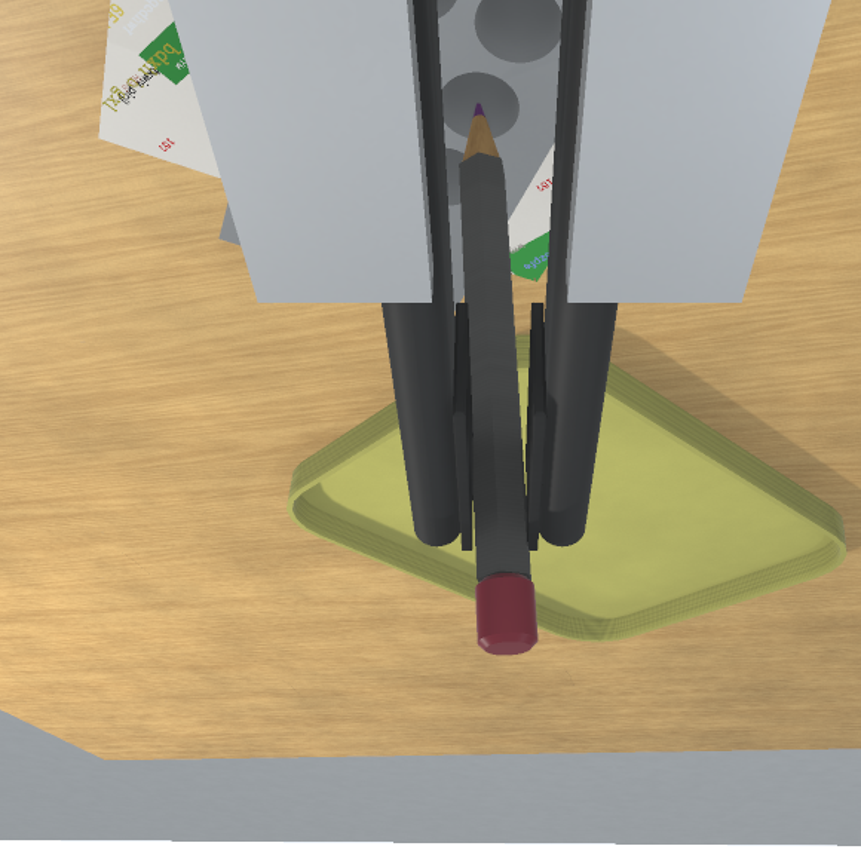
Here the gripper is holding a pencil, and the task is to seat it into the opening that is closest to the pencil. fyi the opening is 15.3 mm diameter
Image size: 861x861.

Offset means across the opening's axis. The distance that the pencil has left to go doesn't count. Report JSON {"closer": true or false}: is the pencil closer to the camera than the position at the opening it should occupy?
{"closer": true}
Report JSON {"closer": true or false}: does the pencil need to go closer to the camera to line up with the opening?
{"closer": false}
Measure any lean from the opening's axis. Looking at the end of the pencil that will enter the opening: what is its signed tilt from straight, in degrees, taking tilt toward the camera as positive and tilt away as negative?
4.0°
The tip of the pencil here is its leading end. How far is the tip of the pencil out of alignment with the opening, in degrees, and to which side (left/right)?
6.5 degrees, left
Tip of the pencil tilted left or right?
Left
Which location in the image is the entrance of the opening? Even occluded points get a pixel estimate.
(478, 107)
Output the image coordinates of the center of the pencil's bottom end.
(478, 104)
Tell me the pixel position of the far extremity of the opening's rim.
(475, 139)
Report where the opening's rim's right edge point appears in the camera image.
(519, 112)
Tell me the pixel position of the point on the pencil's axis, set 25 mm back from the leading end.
(484, 213)
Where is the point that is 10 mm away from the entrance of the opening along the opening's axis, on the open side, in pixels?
(474, 145)
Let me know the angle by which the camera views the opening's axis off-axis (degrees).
40.2
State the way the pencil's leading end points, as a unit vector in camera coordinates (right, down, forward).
[-0.05, -0.91, 0.40]
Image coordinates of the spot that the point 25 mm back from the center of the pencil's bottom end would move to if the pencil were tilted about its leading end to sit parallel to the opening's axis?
(468, 205)
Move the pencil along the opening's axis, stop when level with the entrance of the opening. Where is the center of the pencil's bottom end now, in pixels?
(479, 92)
